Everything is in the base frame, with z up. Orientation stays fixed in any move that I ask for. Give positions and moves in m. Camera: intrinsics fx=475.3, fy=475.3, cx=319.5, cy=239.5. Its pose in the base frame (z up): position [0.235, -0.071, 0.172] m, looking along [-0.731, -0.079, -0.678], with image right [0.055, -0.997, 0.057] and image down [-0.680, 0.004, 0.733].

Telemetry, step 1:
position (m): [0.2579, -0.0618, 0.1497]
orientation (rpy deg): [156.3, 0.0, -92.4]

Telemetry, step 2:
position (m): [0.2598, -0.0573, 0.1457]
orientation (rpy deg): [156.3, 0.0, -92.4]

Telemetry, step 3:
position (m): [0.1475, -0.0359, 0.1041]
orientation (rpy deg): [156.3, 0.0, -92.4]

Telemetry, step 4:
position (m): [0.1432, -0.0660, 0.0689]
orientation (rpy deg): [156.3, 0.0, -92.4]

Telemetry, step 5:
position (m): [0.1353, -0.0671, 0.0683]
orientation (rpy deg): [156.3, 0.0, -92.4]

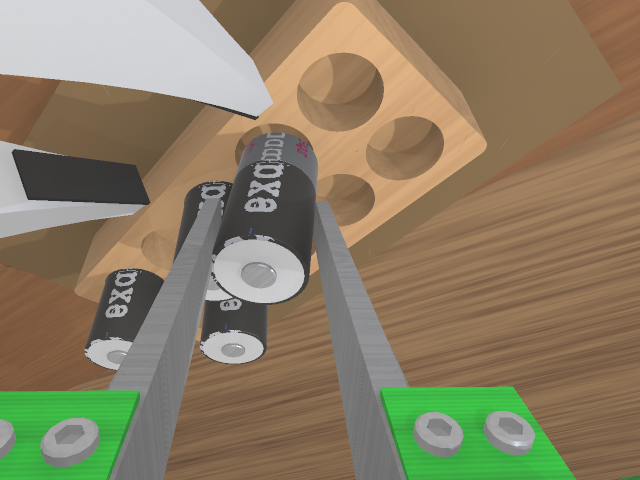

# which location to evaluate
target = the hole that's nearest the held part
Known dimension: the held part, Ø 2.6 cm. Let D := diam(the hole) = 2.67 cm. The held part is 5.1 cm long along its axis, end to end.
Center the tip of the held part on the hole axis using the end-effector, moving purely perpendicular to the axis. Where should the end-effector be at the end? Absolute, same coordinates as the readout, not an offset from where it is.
[0.1366, -0.0654, 0.0683]

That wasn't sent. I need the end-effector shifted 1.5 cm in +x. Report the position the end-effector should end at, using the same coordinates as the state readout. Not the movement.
[0.1503, -0.0671, 0.0683]
